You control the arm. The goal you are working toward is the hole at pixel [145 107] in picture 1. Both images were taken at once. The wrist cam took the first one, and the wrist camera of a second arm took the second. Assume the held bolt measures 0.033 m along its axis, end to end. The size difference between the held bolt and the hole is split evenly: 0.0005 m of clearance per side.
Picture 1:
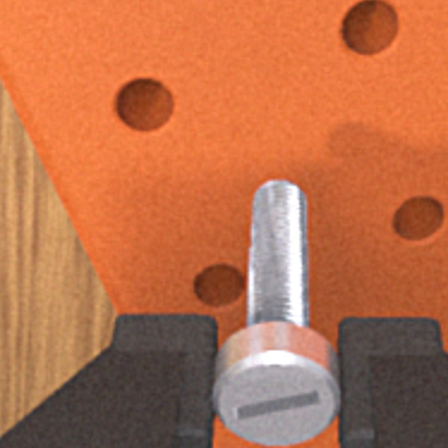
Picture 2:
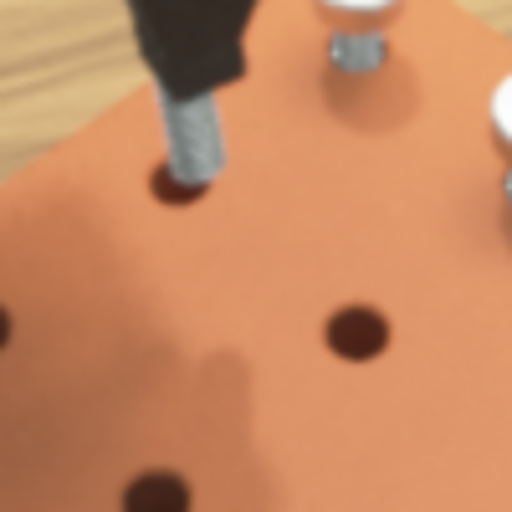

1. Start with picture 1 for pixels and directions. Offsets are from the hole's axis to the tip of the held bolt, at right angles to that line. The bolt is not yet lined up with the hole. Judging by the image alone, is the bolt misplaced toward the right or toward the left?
Toward the right
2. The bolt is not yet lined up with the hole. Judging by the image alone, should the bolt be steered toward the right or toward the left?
Toward the left
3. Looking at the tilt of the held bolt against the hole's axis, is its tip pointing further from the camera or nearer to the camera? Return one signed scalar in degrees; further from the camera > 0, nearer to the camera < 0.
-1
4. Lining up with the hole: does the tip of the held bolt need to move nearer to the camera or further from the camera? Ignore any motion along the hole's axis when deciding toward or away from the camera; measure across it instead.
Nearer
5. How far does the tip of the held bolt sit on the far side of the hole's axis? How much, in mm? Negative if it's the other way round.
5.2
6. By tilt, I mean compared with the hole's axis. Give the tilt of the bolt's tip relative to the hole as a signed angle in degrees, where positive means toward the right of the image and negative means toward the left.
+10°
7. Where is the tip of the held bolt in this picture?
(279, 201)
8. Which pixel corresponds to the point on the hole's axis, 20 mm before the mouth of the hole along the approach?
(158, 190)
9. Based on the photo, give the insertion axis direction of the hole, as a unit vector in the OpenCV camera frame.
[-0.17, -0.62, 0.77]
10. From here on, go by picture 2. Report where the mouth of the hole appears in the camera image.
(178, 180)
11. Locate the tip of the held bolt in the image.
(199, 164)
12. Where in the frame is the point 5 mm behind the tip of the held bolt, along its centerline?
(192, 128)
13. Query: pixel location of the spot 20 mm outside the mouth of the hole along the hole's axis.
(172, 61)
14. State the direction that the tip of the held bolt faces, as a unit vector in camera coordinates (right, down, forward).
[0.10, 0.82, 0.57]
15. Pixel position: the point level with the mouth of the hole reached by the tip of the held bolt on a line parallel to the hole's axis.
(205, 276)
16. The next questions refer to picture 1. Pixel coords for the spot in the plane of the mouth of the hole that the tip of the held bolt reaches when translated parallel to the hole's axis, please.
(255, 123)
